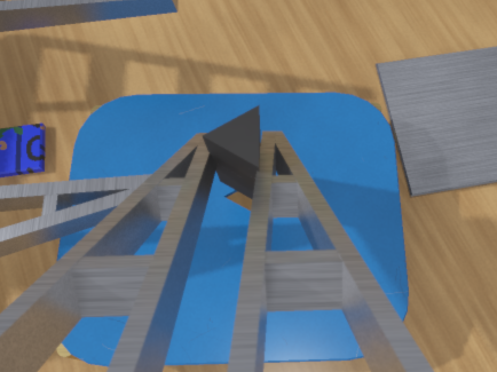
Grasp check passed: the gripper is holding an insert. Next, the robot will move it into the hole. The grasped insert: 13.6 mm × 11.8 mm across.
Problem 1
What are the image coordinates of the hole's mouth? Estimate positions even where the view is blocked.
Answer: [250, 196]
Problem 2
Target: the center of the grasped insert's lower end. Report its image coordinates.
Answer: [247, 181]
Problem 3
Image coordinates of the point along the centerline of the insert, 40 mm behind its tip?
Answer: [242, 146]
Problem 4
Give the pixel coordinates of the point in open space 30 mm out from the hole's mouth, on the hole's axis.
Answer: [243, 159]
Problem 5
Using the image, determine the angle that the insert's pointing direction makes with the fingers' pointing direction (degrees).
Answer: 38.5°
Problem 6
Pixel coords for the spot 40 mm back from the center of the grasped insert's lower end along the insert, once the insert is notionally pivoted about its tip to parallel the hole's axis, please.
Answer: [235, 120]
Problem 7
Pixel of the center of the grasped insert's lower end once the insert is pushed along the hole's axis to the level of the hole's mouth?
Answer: [250, 195]
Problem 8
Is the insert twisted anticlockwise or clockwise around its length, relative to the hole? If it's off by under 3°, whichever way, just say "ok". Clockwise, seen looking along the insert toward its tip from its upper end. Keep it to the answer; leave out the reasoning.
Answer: ok
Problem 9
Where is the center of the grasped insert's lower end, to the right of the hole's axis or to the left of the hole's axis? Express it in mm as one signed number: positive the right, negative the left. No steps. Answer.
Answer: 0
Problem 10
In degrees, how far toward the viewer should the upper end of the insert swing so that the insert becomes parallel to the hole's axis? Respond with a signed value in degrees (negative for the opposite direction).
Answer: -9.4
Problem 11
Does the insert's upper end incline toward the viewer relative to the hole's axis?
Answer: Yes
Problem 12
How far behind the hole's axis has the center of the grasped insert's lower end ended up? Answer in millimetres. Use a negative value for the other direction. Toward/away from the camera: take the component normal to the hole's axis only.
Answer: 0
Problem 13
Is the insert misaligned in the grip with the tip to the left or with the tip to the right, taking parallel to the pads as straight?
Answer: Left
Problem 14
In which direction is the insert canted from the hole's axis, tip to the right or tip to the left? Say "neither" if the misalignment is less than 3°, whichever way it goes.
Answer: neither
